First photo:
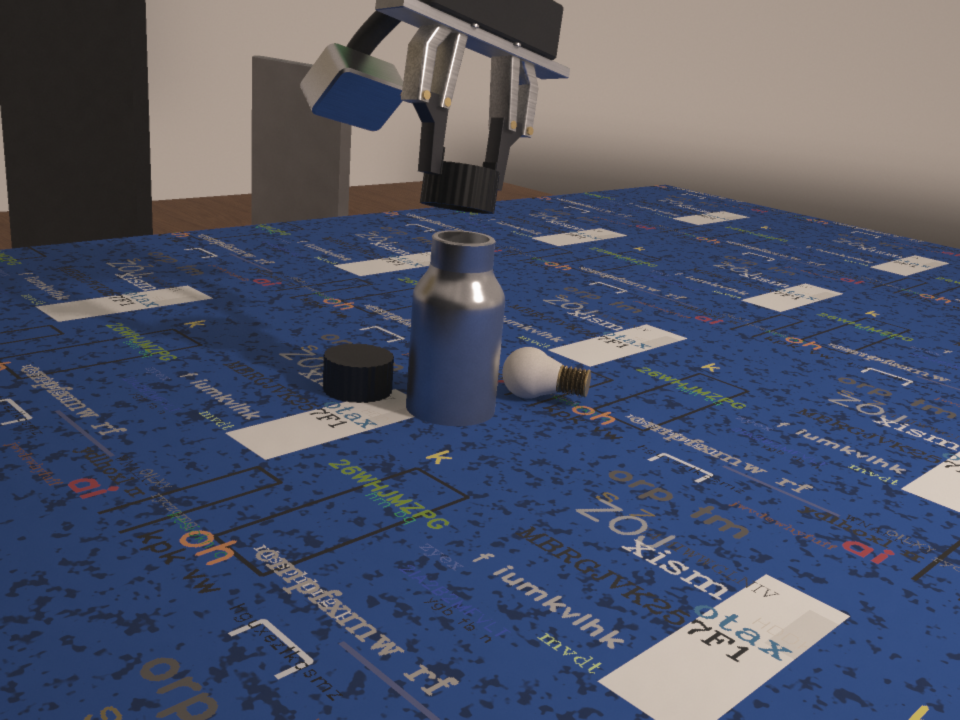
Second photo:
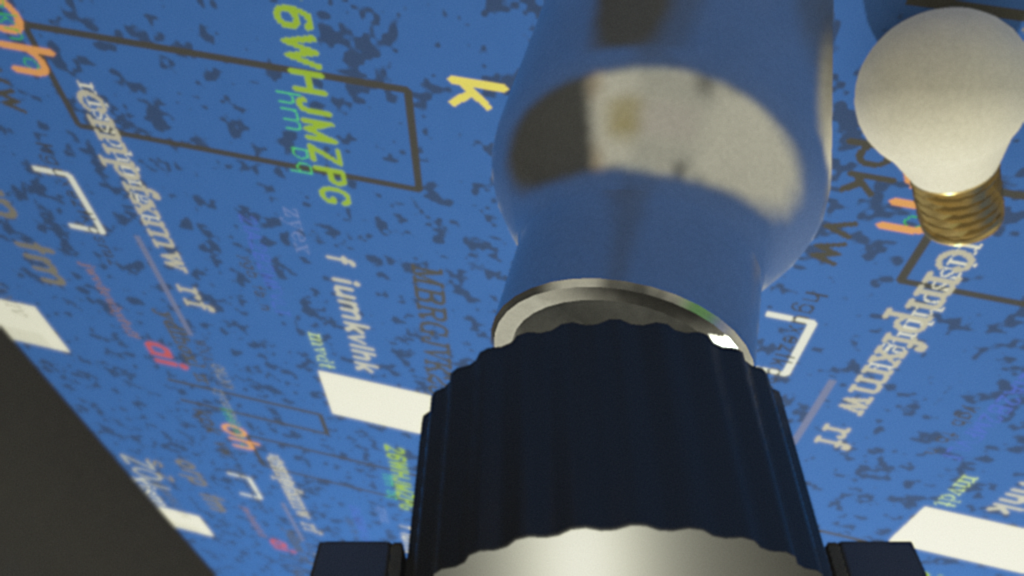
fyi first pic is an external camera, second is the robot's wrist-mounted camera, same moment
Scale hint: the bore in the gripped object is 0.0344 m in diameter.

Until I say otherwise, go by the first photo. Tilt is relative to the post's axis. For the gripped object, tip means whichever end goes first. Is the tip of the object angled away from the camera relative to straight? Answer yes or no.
no

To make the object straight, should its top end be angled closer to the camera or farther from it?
It should be angled closer to the camera.

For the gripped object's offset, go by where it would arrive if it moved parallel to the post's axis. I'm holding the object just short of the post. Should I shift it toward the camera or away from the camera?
I should shift it toward the camera.

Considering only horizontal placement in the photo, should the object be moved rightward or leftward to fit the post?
It should be moved rightward.

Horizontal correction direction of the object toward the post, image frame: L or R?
R

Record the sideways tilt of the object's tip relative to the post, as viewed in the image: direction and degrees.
Left, 4°

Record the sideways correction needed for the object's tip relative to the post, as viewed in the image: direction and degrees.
Right, 4°

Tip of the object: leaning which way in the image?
Left
